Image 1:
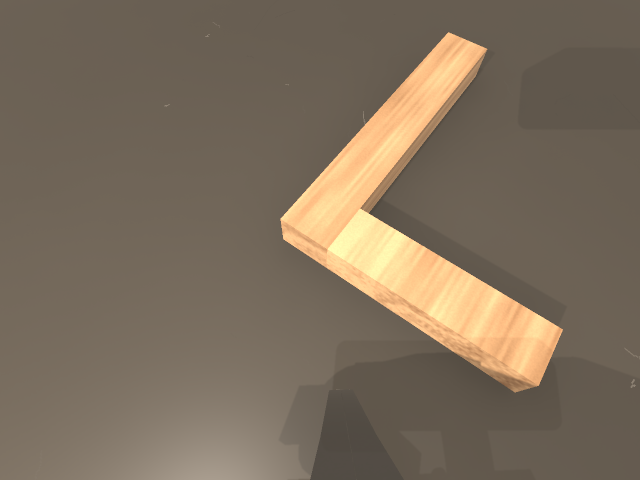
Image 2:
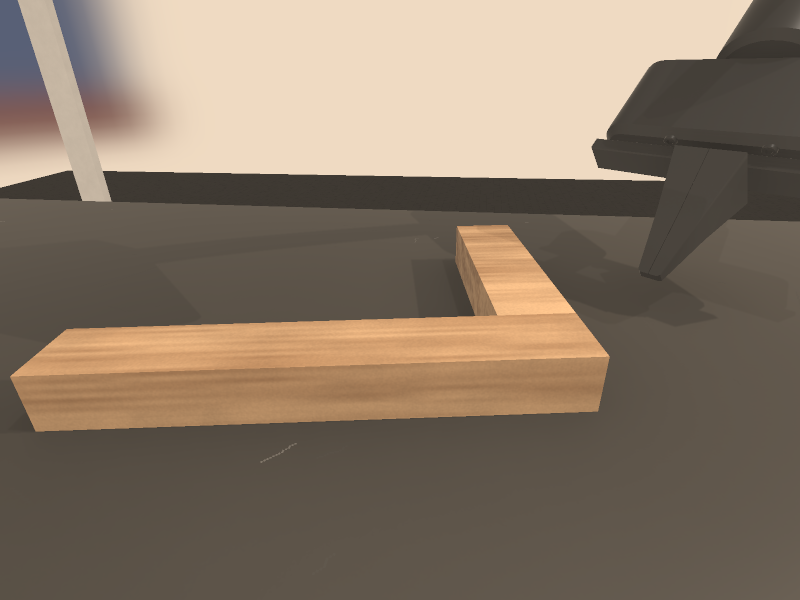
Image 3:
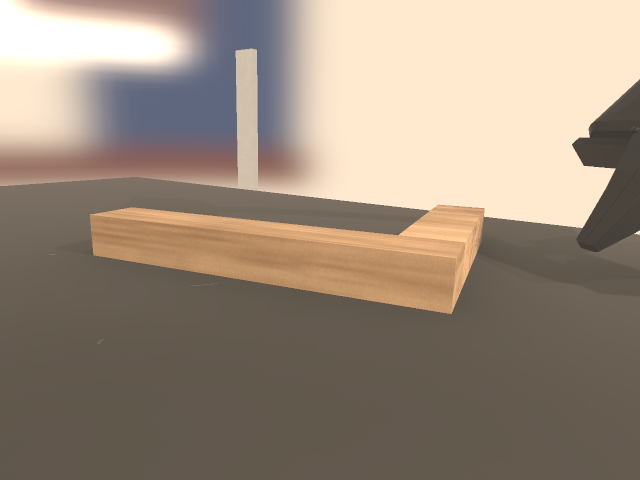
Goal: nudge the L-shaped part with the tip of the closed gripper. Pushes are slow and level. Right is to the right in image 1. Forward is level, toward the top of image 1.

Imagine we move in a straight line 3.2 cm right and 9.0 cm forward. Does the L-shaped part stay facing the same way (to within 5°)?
Yes.
